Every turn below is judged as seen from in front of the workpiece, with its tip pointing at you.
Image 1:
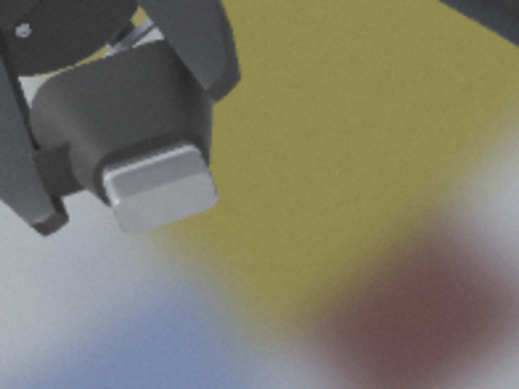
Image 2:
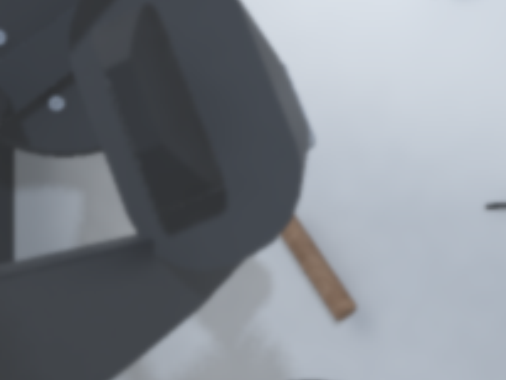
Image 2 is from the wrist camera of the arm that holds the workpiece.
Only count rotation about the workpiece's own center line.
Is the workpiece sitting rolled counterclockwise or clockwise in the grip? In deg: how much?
clockwise, 23°
